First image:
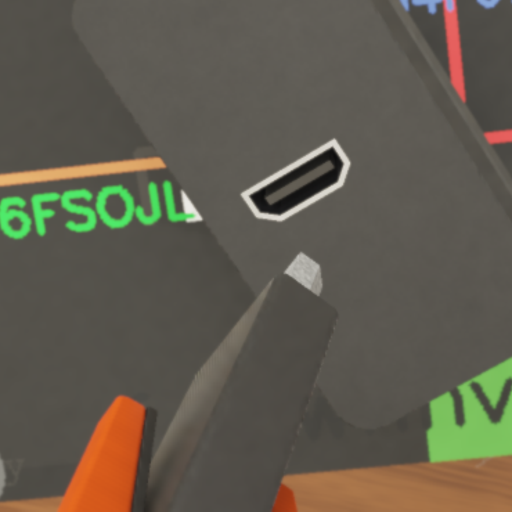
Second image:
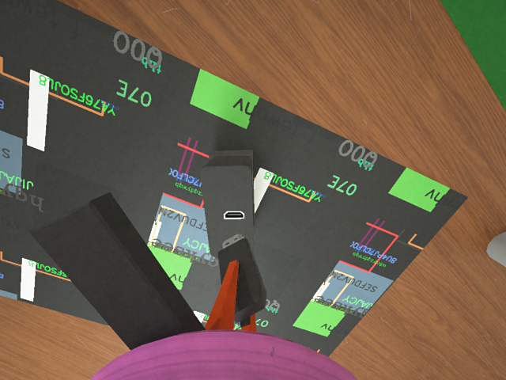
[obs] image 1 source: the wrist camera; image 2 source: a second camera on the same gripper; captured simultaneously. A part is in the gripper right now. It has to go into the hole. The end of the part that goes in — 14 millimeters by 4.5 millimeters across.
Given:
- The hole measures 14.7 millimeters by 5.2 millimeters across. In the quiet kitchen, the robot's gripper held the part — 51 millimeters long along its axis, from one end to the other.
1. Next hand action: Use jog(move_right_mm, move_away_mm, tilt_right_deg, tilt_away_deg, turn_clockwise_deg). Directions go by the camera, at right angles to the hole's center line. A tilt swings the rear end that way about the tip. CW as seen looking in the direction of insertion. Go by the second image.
jog(-1.9, 0.4, -13, 0, 24)
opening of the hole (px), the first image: (299, 184)
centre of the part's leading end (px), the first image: (284, 302)
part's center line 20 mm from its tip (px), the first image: (238, 408)
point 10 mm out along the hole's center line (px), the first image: (299, 212)
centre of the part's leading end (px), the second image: (232, 239)
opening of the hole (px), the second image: (234, 215)
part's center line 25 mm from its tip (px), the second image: (238, 267)
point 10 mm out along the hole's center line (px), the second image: (232, 221)
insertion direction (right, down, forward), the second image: [0.01, -0.36, 0.93]
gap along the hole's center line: 34 mm
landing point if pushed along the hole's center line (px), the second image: (236, 215)
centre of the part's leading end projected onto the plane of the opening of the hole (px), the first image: (288, 191)

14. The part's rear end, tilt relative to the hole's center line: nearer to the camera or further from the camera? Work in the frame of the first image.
further

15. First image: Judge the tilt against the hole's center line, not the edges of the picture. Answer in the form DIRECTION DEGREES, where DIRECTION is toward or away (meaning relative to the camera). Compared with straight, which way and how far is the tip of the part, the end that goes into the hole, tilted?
toward 5
